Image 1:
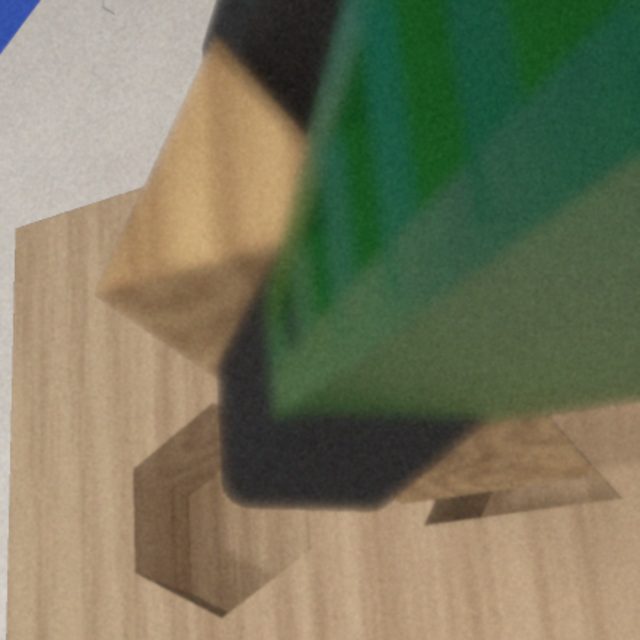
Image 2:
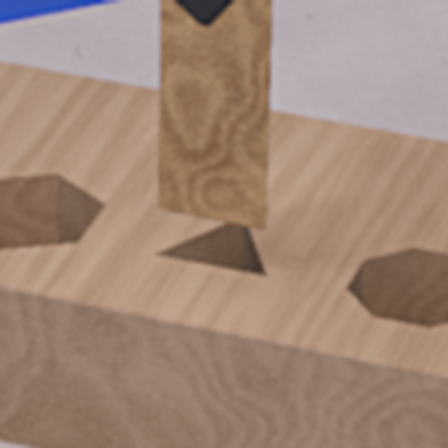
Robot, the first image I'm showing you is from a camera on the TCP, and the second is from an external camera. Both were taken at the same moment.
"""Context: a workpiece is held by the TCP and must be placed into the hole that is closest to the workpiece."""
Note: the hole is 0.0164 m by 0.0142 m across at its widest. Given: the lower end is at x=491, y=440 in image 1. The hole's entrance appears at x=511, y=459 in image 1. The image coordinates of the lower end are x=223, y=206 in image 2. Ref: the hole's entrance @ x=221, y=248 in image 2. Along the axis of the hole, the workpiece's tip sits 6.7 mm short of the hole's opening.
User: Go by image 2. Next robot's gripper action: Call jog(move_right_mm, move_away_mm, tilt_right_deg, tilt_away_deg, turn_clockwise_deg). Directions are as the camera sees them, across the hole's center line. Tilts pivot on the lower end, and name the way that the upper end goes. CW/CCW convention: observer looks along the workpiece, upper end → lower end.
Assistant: jog(-0.1, 0.2, 0, 0, 0)
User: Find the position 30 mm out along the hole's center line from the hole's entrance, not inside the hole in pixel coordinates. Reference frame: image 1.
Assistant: x=392, y=345
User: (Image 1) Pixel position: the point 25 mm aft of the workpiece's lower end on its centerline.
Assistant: x=386, y=339
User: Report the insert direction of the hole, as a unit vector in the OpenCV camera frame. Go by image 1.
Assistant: [0.56, 0.31, 0.77]
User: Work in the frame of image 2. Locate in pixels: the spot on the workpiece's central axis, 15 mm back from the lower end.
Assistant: x=225, y=107
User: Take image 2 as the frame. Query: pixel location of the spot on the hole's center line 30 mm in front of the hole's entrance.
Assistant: x=225, y=50
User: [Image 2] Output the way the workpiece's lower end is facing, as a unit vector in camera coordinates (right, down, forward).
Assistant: [0.01, 0.77, 0.64]
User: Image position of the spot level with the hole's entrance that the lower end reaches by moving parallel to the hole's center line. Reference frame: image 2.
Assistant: x=222, y=249
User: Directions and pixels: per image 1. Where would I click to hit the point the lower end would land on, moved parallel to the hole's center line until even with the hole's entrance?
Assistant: x=512, y=461
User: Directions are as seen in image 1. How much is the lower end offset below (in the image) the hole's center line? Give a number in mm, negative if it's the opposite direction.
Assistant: 0
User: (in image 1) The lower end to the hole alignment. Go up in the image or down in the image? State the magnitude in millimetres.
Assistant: 0 mm
